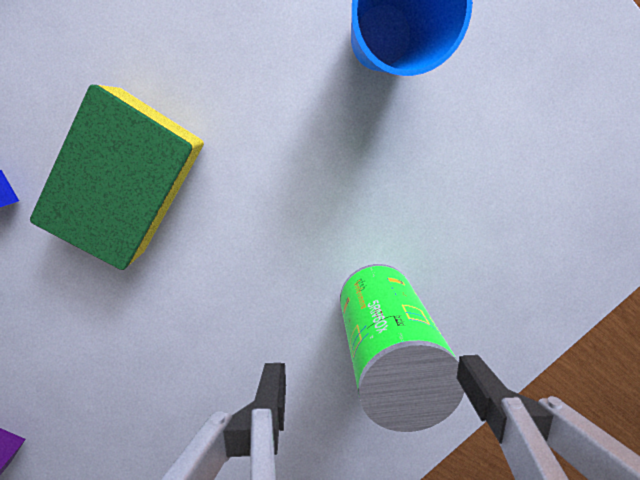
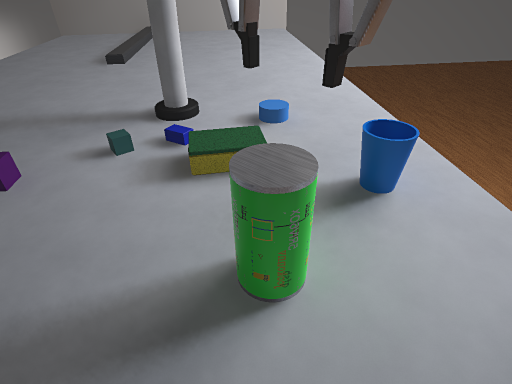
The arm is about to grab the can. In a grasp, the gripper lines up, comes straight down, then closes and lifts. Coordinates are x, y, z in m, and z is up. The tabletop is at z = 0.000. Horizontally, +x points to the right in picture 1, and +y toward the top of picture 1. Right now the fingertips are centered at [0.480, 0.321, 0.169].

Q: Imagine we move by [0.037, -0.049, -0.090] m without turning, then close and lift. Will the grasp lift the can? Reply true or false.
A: true
